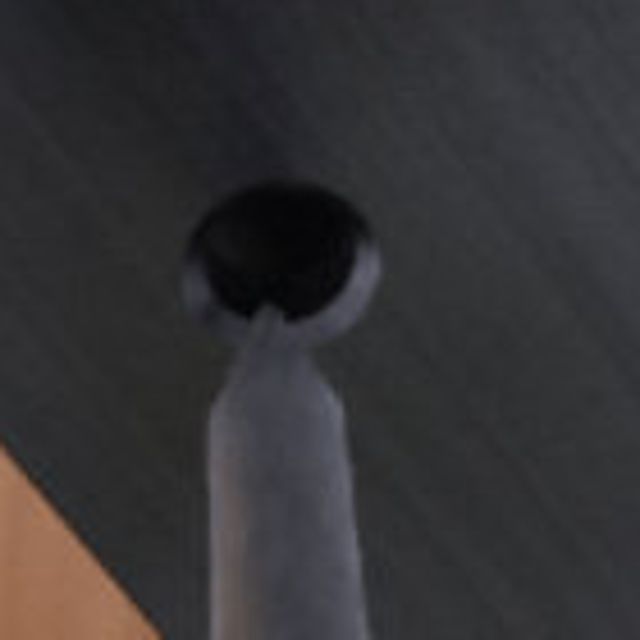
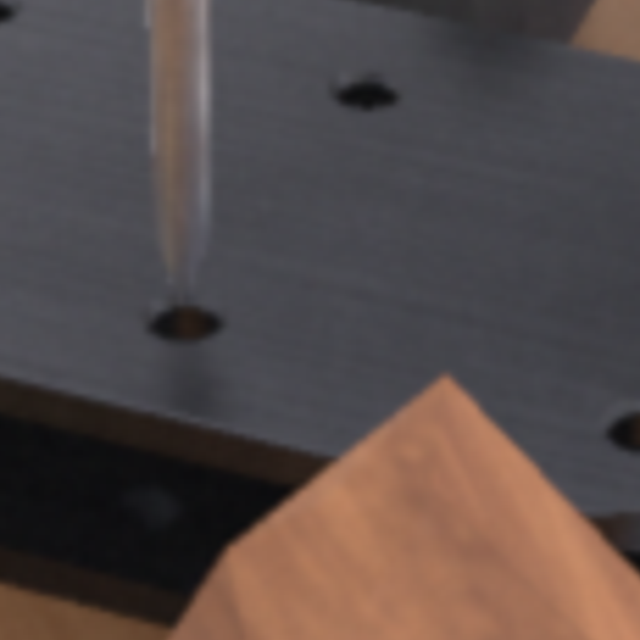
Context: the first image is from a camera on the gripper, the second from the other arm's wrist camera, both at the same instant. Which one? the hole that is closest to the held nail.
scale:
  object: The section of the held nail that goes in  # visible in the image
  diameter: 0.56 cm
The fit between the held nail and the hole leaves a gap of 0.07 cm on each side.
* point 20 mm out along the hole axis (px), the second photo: [178, 153]
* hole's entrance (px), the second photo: [185, 317]
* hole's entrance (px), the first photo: [280, 268]
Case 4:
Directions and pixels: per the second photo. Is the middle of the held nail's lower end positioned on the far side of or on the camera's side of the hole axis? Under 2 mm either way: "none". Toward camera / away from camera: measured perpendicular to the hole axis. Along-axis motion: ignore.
none
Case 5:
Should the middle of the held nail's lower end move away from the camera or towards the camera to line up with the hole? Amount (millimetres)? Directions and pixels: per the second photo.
0.9 mm away
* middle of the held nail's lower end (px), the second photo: [182, 302]
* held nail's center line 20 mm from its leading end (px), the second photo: [180, 138]
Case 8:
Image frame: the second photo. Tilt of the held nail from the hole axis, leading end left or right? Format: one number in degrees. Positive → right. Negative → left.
-1
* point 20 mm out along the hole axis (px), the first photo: [300, 543]
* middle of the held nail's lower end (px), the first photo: [268, 313]
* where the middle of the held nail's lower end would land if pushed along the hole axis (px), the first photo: [266, 282]
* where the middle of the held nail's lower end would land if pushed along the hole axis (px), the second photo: [183, 323]
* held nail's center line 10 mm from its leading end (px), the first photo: [277, 450]
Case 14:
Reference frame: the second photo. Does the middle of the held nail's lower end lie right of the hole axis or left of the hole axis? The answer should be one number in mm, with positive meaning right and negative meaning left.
-0.2
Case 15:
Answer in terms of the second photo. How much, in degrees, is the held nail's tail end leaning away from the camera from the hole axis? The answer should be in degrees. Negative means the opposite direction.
-1
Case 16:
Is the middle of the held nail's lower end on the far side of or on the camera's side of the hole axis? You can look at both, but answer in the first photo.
far side
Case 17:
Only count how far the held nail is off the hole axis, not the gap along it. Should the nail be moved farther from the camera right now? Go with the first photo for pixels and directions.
No
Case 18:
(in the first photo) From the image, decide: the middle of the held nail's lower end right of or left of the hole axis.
left
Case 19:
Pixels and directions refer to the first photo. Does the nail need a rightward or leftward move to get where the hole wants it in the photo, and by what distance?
Rightward, 0.7 mm
